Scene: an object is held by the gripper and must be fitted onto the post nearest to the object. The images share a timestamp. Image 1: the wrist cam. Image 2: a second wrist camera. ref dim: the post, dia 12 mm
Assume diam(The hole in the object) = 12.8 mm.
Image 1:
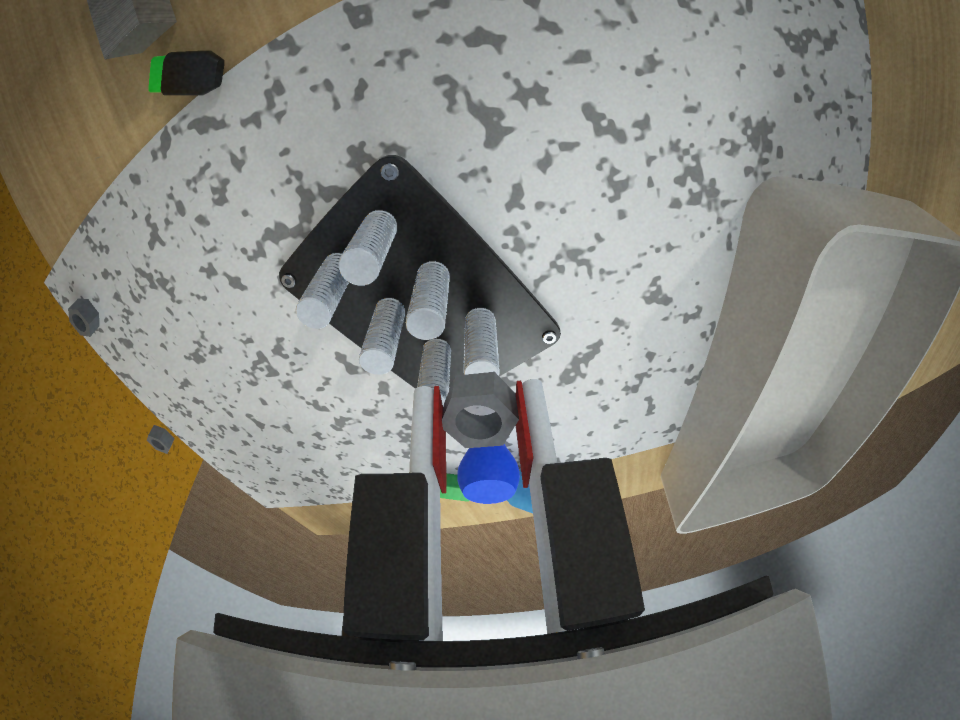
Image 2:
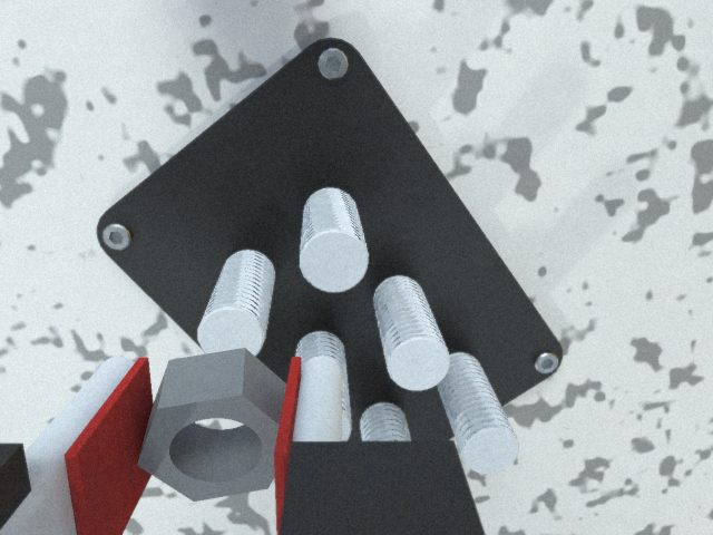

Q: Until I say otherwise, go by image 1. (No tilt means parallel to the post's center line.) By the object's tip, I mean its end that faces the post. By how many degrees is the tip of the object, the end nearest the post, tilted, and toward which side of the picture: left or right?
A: 4° to the right

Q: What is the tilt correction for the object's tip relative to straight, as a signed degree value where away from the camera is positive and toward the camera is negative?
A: -9°

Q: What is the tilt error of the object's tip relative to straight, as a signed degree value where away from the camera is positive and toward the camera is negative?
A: +9°

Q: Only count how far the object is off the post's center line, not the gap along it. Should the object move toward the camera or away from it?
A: away

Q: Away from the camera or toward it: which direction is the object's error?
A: Toward the camera.

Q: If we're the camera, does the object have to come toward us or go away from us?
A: away from us
